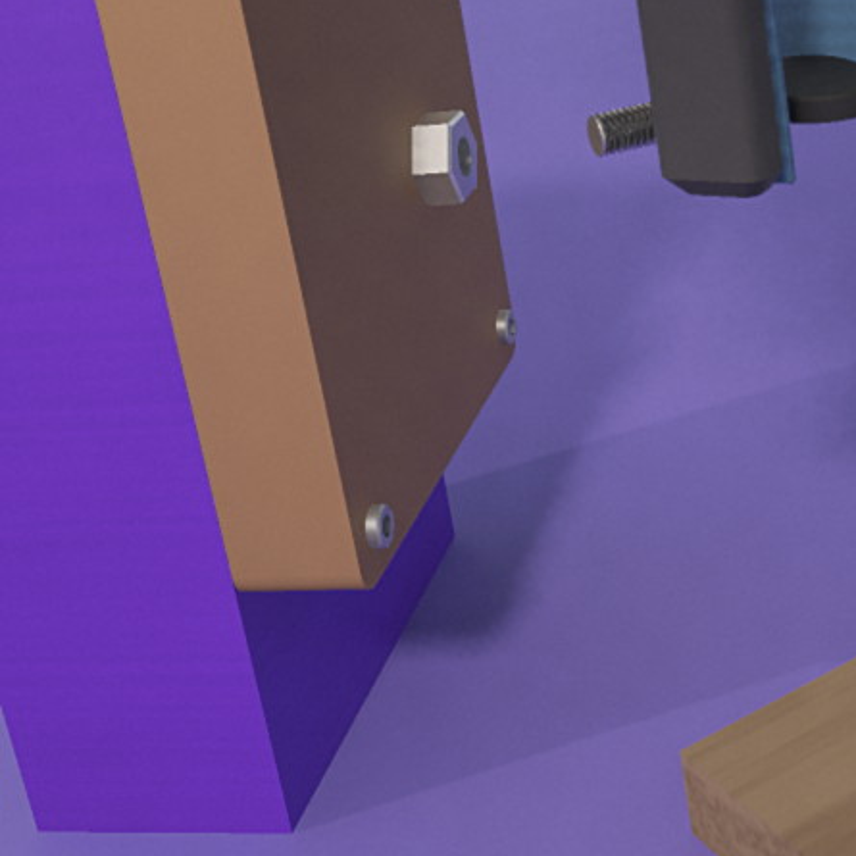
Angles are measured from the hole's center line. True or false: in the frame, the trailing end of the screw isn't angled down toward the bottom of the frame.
True

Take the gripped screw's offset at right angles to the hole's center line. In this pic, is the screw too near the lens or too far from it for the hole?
Too near

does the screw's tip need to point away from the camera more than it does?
yes

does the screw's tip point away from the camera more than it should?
no
